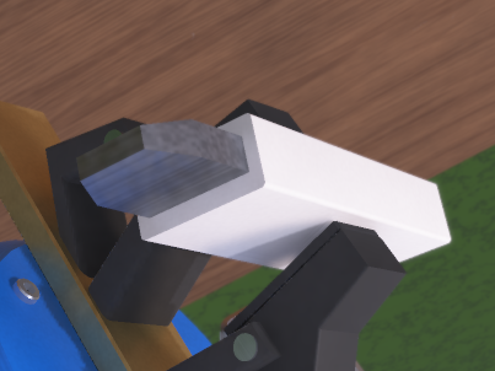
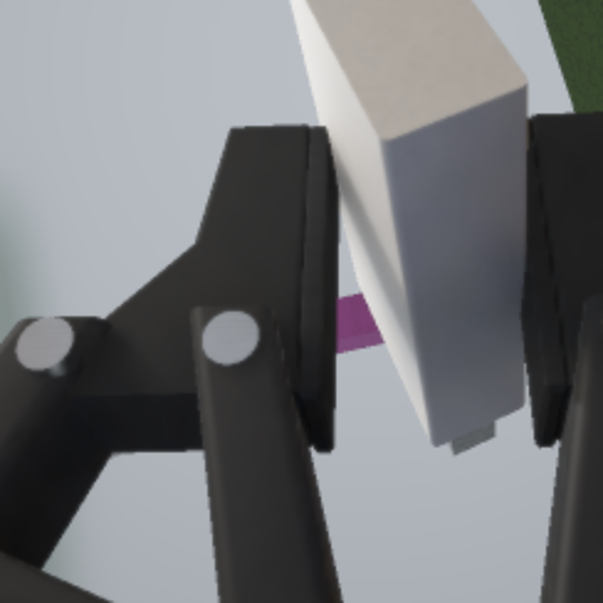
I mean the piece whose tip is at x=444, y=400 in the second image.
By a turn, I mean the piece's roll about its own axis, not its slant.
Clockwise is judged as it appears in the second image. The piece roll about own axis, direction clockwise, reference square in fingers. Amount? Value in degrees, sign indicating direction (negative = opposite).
-22
